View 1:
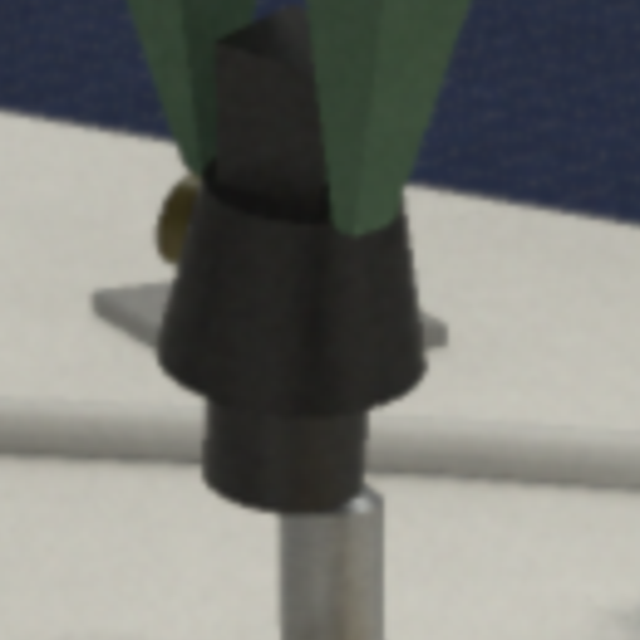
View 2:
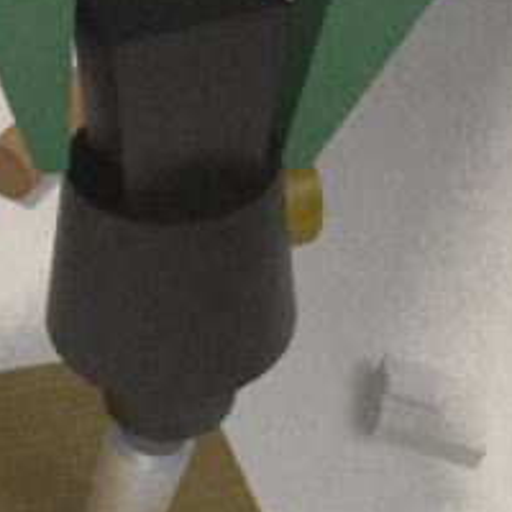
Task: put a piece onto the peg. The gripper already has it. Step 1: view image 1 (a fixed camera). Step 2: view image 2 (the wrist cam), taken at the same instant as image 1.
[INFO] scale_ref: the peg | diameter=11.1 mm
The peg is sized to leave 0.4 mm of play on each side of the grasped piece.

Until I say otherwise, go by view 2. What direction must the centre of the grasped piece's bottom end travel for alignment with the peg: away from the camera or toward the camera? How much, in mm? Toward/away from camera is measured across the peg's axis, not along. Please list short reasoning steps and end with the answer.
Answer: View 2: leading end at (168, 389), peg at (153, 427)
View 1: leading end at (282, 478), peg at (330, 489)
Let g be the gap along the axis, d the offset away from view 2's camera, and s the offset to the right in view 2
s ≈ 0.2 mm
In view 2 it looks 5.2 mm out along the axis: 0.6 g + 0.8 d = 5.2
In view 1 it looks 1.2 mm out along the axis: 0.96 g - 0.09 d + 0.27 s = 1.2
Solving: g = 1.7 mm, d = 5.2 mm
So: Toward, 5.2 mm
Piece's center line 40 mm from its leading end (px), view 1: (306, 127)
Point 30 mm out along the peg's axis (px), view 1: (327, 210)
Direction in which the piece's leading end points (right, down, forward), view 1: [-0.05, 0.88, 0.48]
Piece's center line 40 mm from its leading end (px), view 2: (172, 96)
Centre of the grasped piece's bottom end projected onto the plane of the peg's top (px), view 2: (165, 397)
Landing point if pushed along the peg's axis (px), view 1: (283, 494)
